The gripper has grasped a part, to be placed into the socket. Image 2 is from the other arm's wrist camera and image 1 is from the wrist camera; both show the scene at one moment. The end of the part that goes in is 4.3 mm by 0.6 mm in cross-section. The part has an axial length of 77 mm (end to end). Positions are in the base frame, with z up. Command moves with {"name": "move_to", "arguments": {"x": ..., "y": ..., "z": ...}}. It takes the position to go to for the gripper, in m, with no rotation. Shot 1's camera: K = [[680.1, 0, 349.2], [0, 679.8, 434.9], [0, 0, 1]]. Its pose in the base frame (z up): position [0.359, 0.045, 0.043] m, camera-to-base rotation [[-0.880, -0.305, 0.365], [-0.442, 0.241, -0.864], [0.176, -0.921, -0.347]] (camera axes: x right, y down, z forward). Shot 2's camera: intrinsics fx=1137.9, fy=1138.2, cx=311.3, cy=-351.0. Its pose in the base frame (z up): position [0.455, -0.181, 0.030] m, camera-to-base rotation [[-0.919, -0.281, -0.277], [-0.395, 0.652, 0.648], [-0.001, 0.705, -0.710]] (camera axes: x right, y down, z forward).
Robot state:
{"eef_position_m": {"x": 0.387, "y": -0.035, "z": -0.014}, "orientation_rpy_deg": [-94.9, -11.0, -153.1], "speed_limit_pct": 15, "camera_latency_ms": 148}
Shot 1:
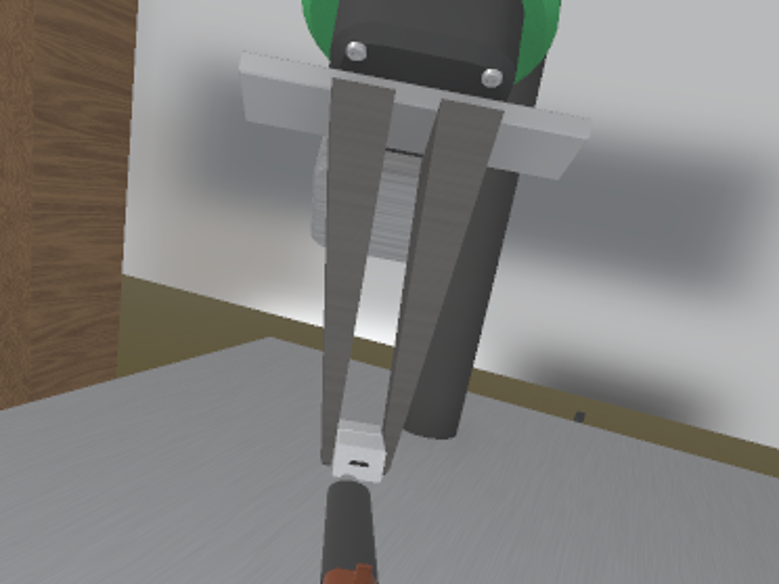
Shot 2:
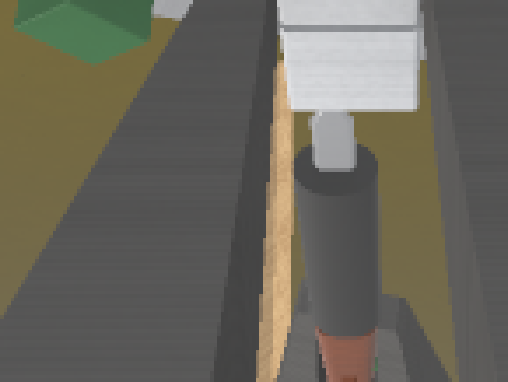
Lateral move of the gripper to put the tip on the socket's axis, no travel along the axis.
{"name": "move_to", "arguments": {"x": 0.385, "y": -0.036, "z": -0.014}}
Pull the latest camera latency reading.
148 ms
